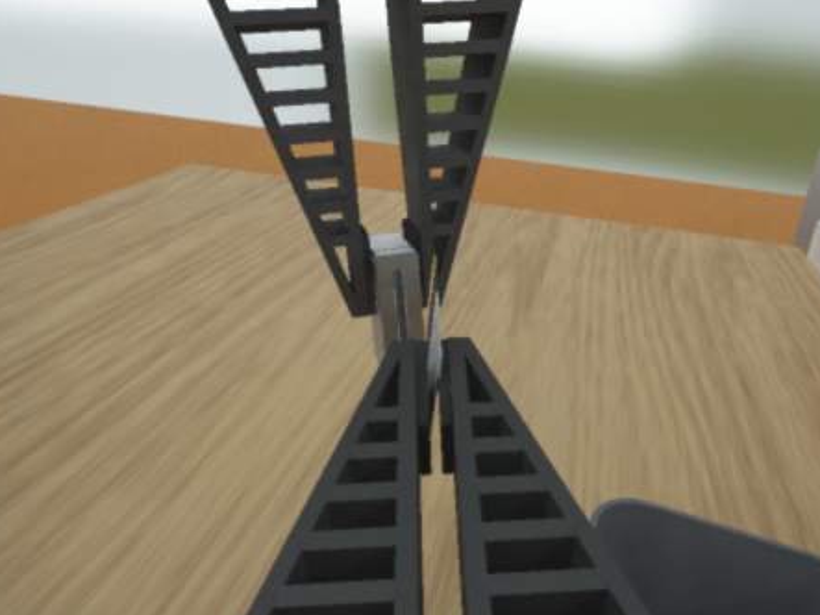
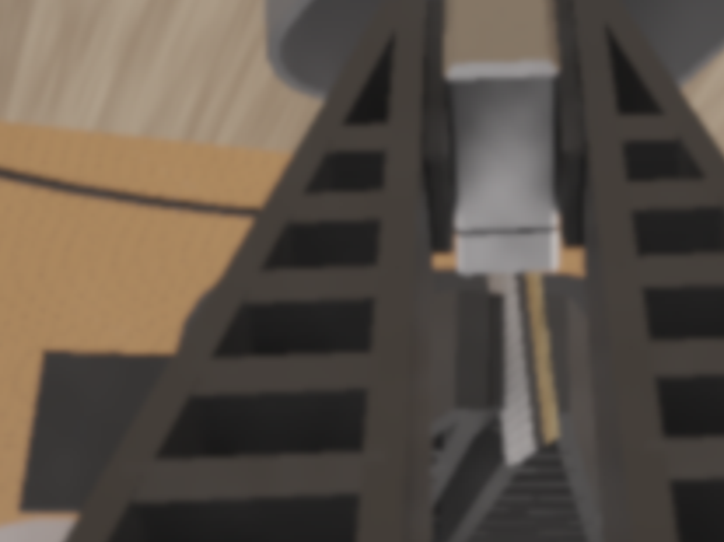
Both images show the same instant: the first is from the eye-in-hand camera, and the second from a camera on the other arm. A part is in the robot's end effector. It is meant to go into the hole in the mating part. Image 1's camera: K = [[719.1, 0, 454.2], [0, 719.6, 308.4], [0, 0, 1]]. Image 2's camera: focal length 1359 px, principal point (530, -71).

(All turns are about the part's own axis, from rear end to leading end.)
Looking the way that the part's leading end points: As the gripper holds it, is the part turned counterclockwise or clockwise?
clockwise

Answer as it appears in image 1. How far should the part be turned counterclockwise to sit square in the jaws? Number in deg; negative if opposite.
7

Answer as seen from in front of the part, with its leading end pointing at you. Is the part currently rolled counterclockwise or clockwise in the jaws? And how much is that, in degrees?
7° counterclockwise
